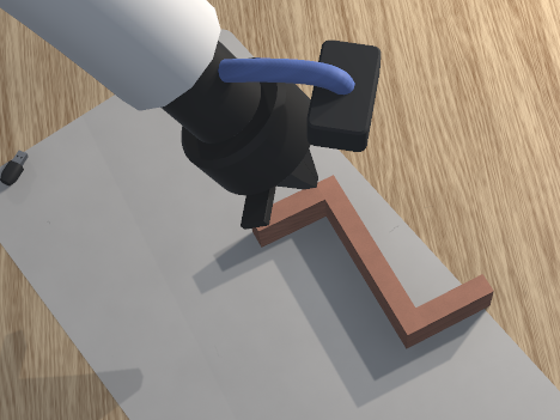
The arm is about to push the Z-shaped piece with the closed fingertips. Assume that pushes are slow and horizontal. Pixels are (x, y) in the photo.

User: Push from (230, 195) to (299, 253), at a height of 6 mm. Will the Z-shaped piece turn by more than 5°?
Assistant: Yes
